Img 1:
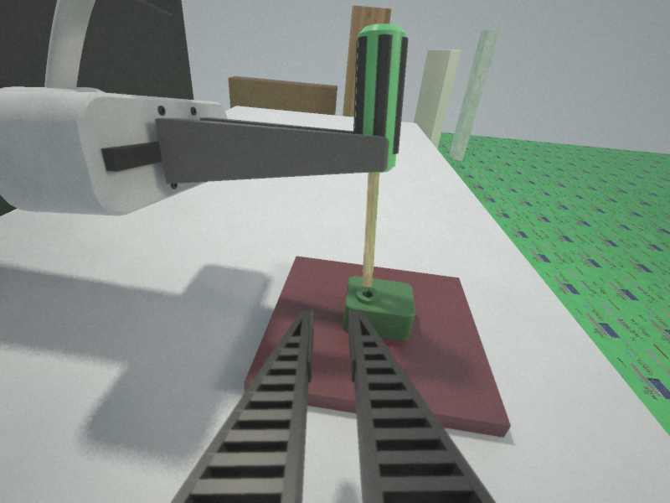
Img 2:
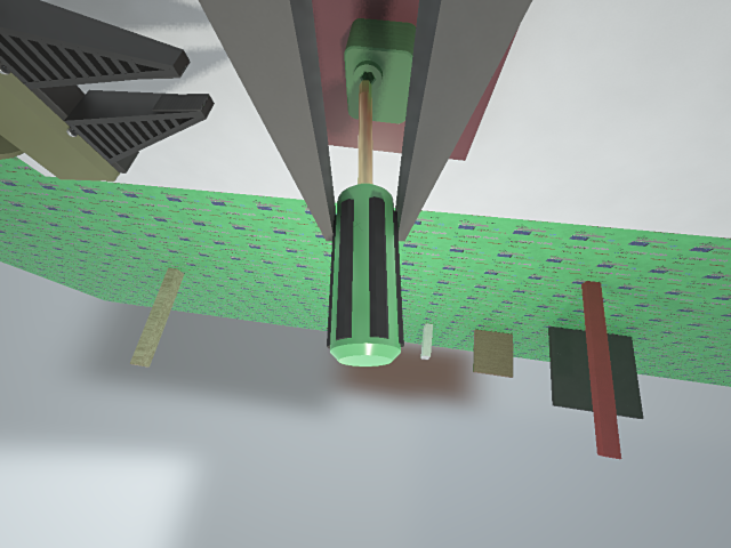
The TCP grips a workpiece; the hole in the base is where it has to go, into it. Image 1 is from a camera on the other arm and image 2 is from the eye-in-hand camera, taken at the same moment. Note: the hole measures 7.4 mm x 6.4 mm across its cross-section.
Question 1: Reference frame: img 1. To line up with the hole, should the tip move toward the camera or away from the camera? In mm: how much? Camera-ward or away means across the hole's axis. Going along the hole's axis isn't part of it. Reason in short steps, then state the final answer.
Img 1: tip at [367, 285], hole at [367, 293]
Img 2: tip at [365, 85], hole at [367, 78]
Let g be the gap along the axis, d the offset away from img 1's camera, and s the offset to the right in img 1
s ≈ -1.2 mm
In img 1 it looks 5.2 mm out along the axis: 0.79 g + 0.61 d = 5.2
In img 2 it looks -0.5 mm across the axis (right is positive): 0.99 d + 0.12 s = -0.5
Solving: g = 6.9 mm, d = -0.4 mm
=> Away, 0.4 mm

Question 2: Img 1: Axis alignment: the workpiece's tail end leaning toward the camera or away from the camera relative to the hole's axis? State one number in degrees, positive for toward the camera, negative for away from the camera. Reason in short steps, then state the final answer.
If it were straight, the workpiece would be seen about 54° from end-on
It's seen about 62° from end-on
Its tail end leans 62 - 54 = 8° away from the camera, so its tip points toward the camera
=> -8

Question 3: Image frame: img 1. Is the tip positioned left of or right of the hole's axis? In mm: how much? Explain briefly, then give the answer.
Tip at [367, 285], hole at [367, 293]
Gap along the axis ≈ 6.9 mm
Pushed straight in, it lands at [365, 293]
Its miss has a component of 1.8 px left
Scale that way ≈ 1.49 px/mm
Offset = 1.8 / 1.49 = 1.2 mm
=> Left, 1.2 mm

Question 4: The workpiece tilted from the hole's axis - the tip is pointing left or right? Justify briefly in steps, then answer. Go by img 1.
Tip at [367, 285]
50 mm back along its center line: [371, 212]
If it were straight, that would be at [378, 217]
The difference has a component of 8.0 px left
At about 1.68 px/mm, that's 8.0 / 1.68 = 4.8 mm
Its tail end leans asin(4.8 / 50) = 6° that way, so its tip points right
=> Right
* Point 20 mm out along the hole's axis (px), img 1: [371, 269]
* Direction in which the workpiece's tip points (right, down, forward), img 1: [-0.01, 0.92, 0.38]
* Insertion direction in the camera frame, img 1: [-0.08, 0.85, 0.52]
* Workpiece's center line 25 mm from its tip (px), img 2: [365, 117]
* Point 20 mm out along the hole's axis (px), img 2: [362, 105]
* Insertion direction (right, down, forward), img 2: [0.15, -0.92, 0.36]
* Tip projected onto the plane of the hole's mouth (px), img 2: [367, 76]

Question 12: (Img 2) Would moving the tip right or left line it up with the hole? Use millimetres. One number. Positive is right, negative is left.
+0.5
